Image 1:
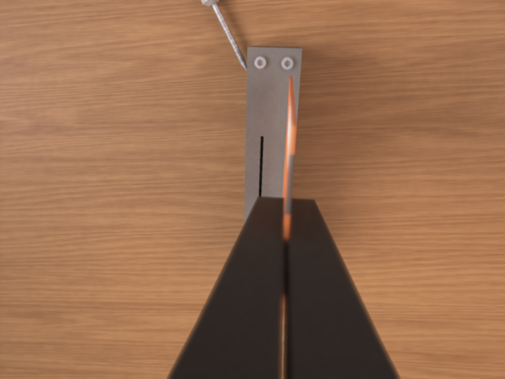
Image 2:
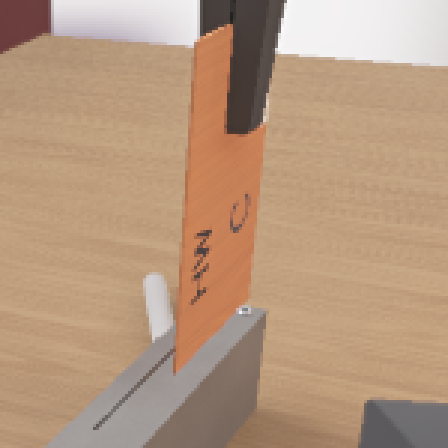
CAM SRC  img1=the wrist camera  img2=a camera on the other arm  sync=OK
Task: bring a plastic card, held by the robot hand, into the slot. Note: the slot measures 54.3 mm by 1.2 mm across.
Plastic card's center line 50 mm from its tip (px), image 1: (285, 195)
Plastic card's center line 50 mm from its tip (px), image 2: (227, 162)
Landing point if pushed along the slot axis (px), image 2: (211, 354)
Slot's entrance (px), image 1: (260, 196)
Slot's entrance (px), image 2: (140, 383)
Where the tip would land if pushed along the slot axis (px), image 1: (286, 141)
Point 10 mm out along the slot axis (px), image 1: (258, 205)
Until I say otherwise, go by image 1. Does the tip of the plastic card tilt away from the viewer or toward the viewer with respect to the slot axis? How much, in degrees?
0°
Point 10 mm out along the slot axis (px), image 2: (141, 351)
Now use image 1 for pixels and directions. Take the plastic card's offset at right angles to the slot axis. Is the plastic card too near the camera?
Yes
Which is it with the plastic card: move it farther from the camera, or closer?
Move it farther from the camera, 26 mm.
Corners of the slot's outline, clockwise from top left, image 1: (260, 138), (263, 138), (259, 247), (256, 247)
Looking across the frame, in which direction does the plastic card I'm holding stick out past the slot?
To the right.
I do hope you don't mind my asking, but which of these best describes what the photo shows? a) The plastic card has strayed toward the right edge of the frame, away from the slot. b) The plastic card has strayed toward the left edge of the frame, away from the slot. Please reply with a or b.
a
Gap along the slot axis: 7 mm
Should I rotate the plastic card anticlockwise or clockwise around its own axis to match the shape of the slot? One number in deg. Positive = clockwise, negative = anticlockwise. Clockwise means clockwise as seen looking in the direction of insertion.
0
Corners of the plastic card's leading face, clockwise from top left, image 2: (244, 299), (247, 300), (178, 372), (174, 372)
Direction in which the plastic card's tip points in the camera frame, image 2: [0.02, 0.88, 0.48]
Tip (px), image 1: (286, 145)
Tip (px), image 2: (213, 334)
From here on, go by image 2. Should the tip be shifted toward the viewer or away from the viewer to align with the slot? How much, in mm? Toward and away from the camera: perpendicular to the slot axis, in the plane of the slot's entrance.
Toward, 20 mm
